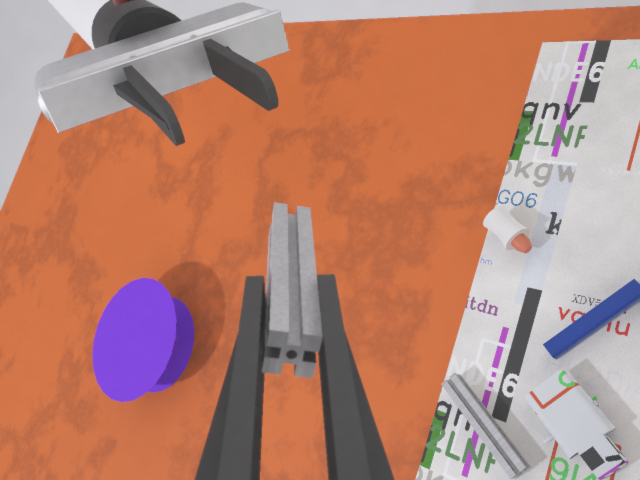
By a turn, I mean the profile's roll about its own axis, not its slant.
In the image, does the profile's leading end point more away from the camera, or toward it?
away
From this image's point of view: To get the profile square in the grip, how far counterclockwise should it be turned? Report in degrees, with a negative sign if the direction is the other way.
10
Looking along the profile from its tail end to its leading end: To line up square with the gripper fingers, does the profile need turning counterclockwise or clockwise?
counterclockwise
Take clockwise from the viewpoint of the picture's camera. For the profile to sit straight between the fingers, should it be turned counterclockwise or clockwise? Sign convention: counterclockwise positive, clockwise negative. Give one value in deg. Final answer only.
10
